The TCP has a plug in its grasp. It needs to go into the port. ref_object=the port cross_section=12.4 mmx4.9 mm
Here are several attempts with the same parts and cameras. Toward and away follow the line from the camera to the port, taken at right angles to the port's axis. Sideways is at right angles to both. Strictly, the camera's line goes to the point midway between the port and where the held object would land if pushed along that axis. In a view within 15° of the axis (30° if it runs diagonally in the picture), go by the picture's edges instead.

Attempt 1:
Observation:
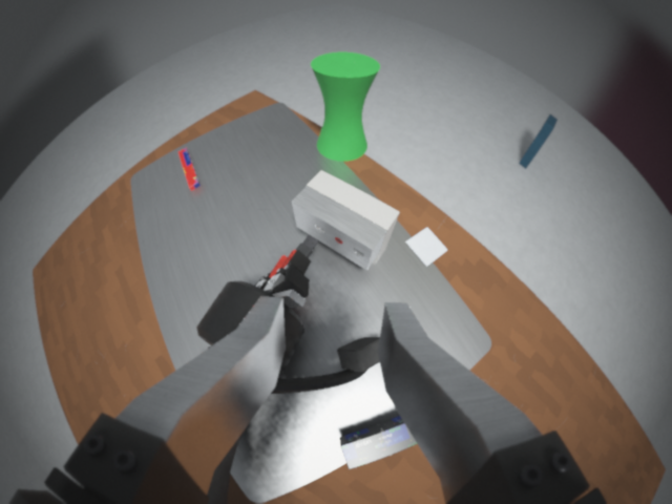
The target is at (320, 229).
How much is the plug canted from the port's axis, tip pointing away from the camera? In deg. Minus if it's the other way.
-2
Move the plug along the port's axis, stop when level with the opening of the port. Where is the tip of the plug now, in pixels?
(320, 230)
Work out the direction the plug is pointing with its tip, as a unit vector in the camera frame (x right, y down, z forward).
[0.54, -0.77, 0.33]

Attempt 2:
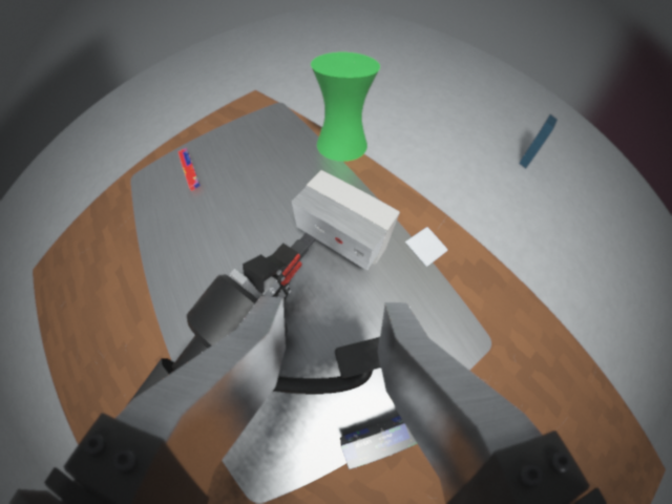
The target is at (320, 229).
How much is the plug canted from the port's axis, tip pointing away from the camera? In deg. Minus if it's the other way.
4
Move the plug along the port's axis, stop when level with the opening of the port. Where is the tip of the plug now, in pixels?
(317, 227)
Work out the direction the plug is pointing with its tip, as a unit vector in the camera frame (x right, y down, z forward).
[0.56, -0.70, 0.44]

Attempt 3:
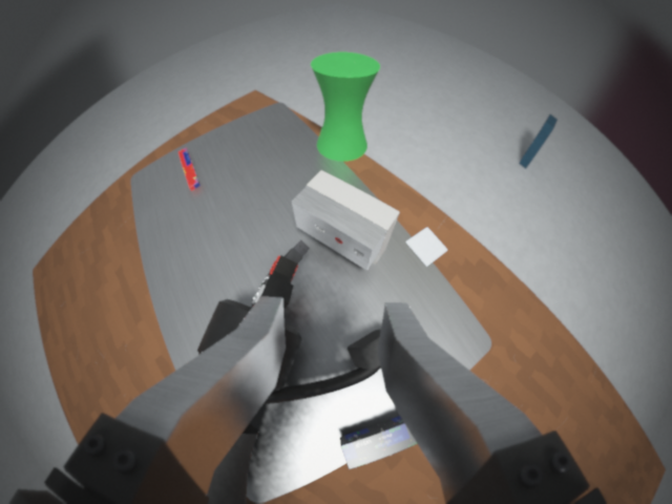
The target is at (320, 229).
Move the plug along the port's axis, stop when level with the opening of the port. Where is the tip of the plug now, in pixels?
(318, 227)
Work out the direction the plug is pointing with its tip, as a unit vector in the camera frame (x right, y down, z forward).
[0.60, -0.71, 0.37]

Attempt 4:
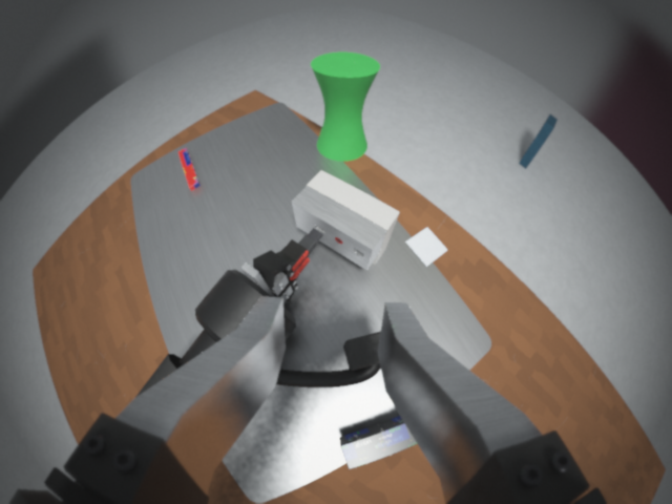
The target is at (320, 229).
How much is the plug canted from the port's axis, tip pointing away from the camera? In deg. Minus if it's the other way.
0
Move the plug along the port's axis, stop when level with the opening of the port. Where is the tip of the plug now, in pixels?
(320, 229)
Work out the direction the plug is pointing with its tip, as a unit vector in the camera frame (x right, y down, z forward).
[0.57, -0.73, 0.37]

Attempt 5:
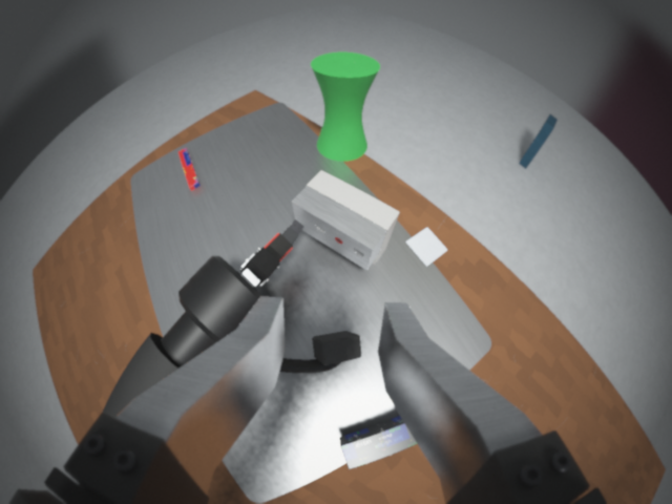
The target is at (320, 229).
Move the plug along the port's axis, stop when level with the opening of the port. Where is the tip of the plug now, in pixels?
(302, 220)
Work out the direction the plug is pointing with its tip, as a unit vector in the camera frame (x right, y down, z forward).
[0.50, -0.77, 0.39]

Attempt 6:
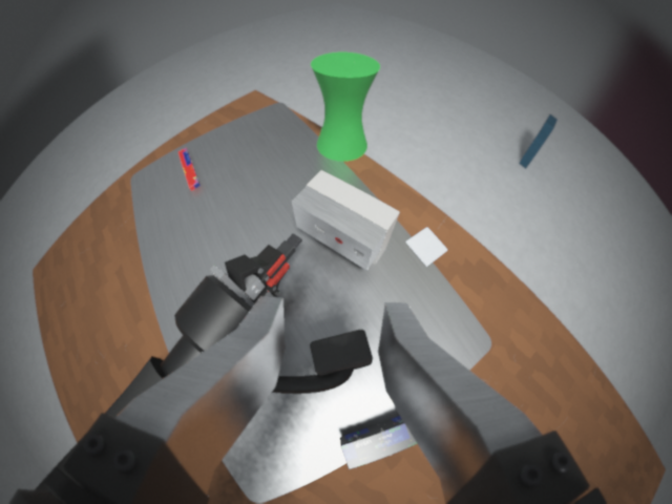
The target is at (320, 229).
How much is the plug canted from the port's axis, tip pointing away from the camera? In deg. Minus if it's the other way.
0
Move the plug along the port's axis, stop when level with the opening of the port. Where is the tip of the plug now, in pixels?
(309, 222)
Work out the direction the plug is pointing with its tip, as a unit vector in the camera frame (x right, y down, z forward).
[0.57, -0.73, 0.37]

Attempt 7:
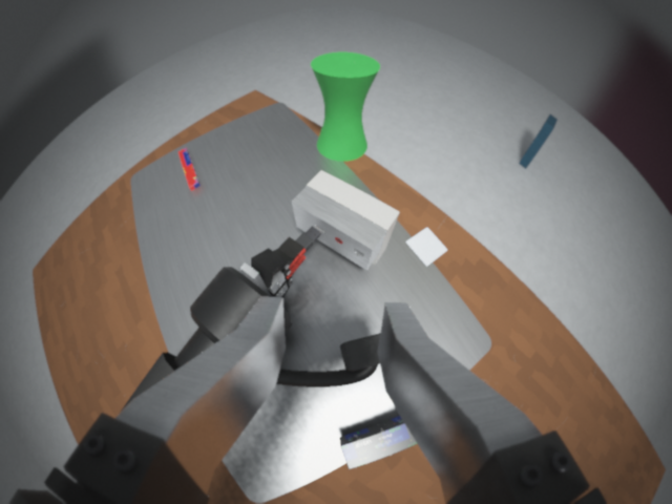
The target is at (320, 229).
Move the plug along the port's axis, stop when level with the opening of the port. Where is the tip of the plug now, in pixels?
(319, 226)
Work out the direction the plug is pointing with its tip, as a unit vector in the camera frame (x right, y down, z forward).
[0.64, -0.68, 0.35]

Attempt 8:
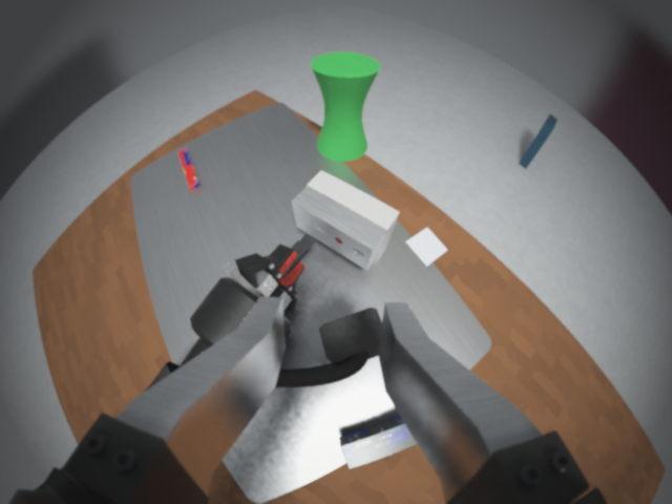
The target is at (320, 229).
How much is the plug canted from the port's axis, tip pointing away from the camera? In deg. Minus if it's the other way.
-1
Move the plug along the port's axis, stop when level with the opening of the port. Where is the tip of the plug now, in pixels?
(318, 229)
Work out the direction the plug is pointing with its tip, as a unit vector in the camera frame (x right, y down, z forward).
[0.60, -0.71, 0.36]
